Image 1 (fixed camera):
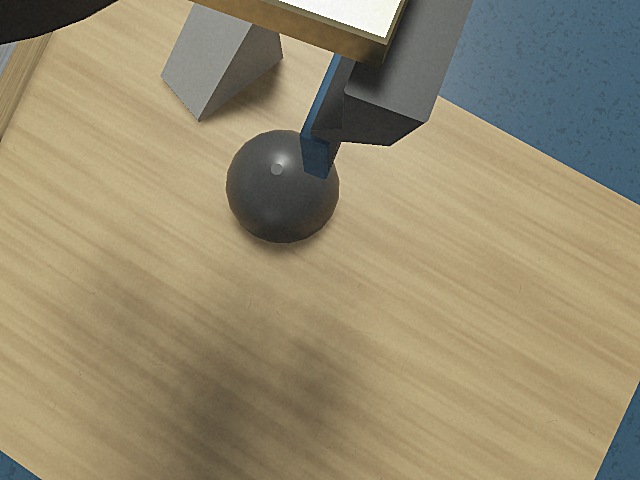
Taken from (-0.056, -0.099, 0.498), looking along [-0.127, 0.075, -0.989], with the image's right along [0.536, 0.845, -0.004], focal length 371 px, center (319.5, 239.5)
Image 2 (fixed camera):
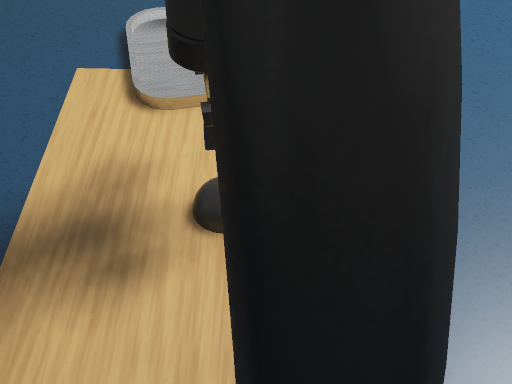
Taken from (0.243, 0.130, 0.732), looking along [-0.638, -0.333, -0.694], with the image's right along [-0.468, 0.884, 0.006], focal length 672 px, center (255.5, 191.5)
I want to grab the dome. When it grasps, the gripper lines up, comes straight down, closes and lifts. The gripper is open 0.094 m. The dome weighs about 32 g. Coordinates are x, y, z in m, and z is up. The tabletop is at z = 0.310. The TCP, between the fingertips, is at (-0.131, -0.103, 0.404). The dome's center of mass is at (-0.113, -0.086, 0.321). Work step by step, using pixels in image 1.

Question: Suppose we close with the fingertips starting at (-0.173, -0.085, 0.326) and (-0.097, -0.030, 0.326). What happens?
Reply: Open fingertips: (220, 81) and (396, 146)
Their height above the table: 0.016 m
Way in: a finger hits the wedge at (223, 48).
Answer: A finger hits the wedge on the way in.
